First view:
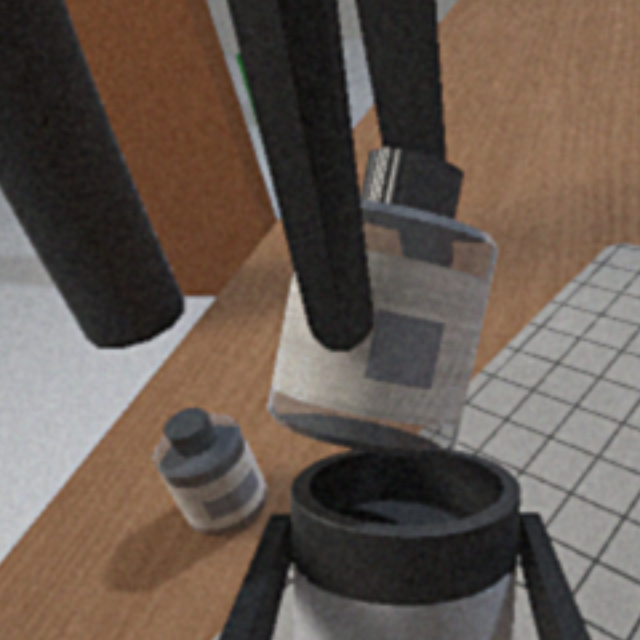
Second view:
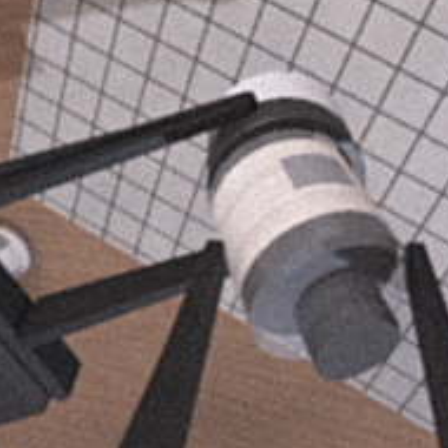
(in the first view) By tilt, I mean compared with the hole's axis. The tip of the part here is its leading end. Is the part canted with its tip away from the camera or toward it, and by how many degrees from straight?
Tip toward the camera, 8°
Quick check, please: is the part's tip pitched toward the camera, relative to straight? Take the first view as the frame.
Yes
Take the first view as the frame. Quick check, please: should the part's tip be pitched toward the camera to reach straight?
No
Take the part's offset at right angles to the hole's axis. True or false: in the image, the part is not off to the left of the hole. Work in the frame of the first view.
False
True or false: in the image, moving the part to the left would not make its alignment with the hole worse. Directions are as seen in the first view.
False
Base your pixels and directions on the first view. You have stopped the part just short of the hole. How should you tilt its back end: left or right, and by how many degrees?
Left, 11°
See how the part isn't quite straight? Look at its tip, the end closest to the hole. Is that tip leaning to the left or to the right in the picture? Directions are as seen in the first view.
Left
